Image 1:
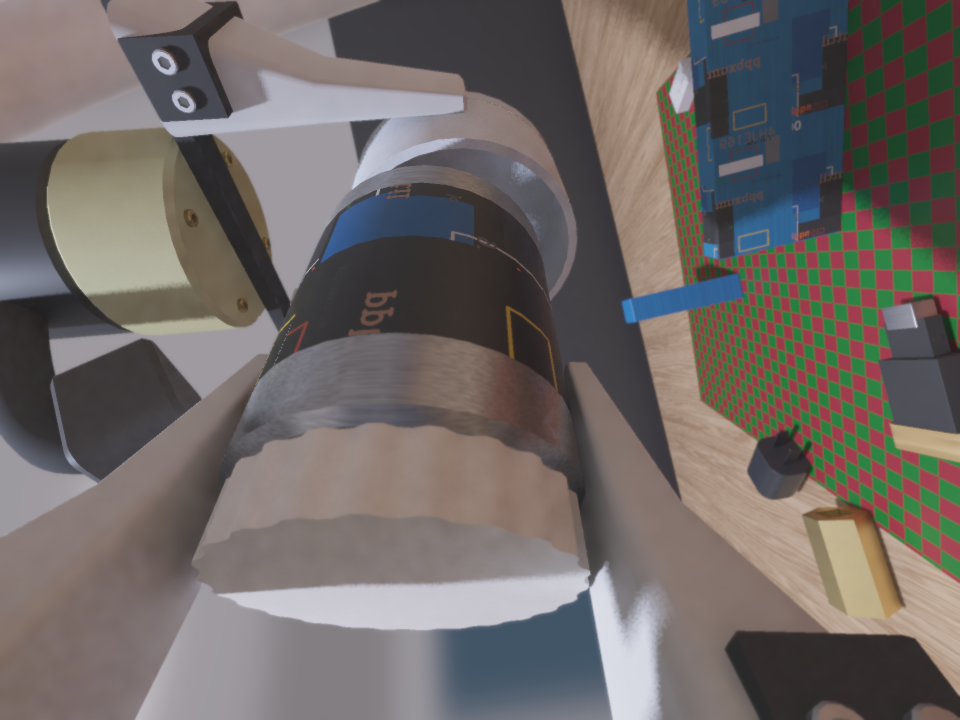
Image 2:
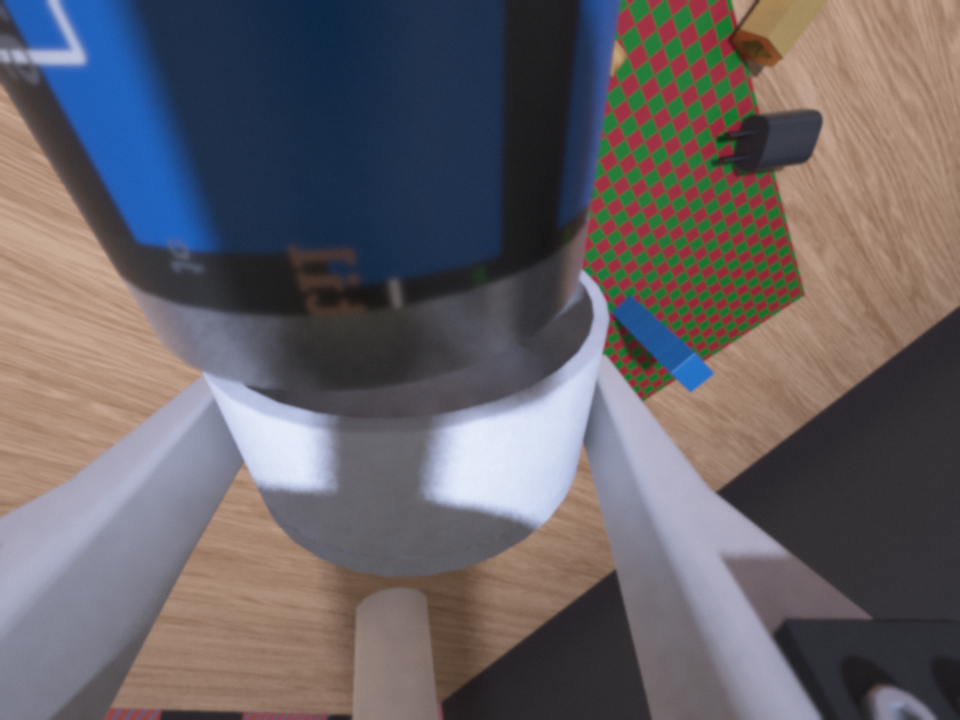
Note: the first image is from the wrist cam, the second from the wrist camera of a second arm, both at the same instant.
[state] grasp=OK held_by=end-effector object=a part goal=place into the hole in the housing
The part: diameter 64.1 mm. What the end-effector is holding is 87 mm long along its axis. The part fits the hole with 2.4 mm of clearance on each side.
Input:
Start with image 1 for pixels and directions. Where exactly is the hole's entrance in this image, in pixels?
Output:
[461, 258]

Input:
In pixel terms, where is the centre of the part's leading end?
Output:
[434, 269]

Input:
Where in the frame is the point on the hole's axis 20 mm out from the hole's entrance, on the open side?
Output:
[463, 299]

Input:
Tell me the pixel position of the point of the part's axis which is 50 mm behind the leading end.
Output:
[420, 404]

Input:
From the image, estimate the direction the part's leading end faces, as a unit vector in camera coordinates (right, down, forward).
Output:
[-0.01, -0.74, 0.67]

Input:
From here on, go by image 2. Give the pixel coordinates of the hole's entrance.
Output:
[412, 293]

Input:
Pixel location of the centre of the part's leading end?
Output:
[381, 265]

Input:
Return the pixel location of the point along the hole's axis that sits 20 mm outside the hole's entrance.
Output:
[402, 185]

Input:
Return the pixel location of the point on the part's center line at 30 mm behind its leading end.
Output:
[339, 37]

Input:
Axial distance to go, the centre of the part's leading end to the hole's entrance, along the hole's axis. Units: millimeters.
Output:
9 mm

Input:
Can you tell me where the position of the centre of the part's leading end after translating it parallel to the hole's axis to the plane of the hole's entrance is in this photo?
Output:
[387, 315]

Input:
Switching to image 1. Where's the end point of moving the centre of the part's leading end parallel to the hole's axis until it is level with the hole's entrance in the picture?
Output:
[434, 251]

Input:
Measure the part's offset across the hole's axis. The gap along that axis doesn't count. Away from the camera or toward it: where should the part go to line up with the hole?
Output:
Away from it

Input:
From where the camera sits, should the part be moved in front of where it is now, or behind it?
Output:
behind

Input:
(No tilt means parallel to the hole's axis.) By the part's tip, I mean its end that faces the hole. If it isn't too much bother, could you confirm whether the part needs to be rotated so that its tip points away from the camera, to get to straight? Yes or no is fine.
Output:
No

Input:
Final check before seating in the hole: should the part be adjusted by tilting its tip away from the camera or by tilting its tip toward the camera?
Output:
It should be adjusted by tilting its tip 2° toward the camera.

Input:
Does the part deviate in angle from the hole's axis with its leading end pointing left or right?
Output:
right

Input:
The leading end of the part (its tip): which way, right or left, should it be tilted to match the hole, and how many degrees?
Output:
Left, 3°

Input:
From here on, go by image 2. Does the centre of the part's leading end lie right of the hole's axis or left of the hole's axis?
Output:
left
